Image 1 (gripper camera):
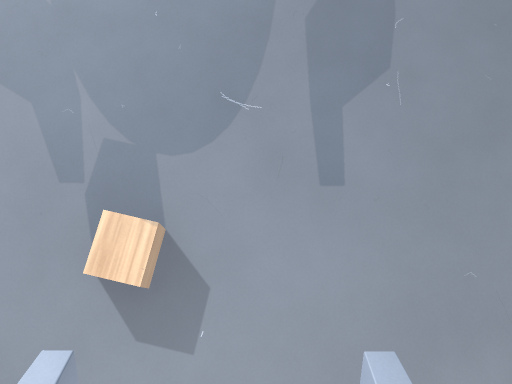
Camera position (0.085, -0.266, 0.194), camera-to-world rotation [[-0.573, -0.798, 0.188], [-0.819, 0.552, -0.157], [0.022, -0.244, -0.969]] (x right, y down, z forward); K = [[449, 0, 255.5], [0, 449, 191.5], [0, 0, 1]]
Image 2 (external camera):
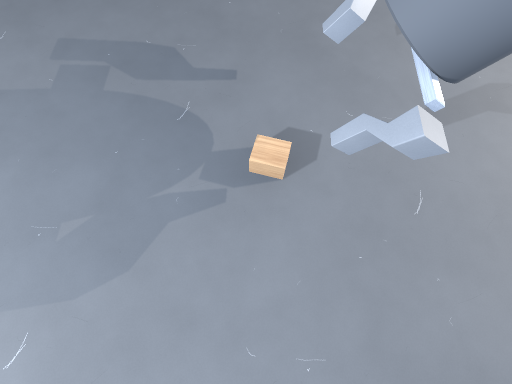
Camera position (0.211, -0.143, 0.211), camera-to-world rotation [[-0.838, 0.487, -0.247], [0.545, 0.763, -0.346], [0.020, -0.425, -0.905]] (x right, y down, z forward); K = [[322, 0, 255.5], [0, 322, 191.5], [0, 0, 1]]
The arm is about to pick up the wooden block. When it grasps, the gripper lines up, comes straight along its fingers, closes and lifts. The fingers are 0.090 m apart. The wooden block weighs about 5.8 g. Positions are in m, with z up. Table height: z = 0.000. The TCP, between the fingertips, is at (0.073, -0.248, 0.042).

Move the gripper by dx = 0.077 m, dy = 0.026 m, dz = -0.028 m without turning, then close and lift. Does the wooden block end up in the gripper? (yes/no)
yes

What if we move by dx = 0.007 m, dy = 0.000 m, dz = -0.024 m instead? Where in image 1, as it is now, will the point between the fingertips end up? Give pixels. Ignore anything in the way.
(212, 345)

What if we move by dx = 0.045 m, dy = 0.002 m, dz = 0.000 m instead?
(141, 259)
